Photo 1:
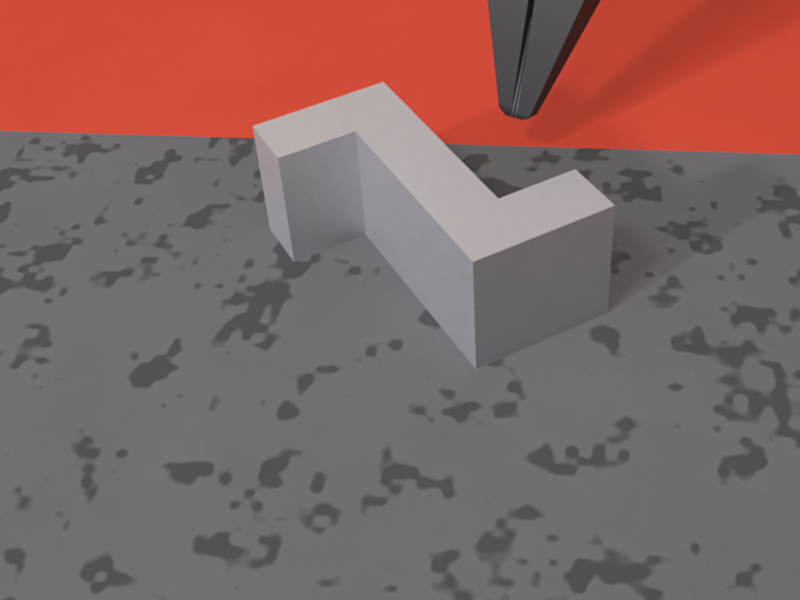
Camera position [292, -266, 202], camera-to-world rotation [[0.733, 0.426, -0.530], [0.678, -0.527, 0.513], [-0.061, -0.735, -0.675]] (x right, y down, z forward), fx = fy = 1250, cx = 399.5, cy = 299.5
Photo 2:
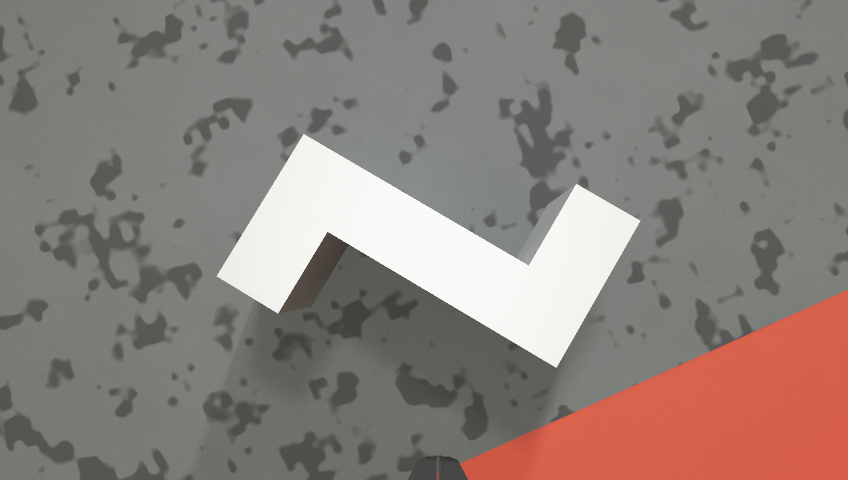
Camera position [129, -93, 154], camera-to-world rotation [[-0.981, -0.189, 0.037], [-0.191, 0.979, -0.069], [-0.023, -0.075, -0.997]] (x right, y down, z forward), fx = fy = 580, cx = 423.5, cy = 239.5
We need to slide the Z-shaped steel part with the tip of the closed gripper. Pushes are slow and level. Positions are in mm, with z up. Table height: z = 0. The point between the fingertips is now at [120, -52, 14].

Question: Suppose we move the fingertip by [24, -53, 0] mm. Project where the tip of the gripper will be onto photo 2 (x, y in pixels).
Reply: [384, 222]

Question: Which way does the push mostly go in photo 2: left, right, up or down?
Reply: up

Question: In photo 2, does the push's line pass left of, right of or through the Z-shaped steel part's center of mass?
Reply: Left of it

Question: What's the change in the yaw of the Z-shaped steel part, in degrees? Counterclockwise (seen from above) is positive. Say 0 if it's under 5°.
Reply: -15

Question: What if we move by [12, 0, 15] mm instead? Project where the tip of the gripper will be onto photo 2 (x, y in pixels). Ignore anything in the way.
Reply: [382, 473]

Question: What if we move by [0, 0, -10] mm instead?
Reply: [437, 450]

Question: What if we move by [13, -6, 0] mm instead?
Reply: [386, 426]
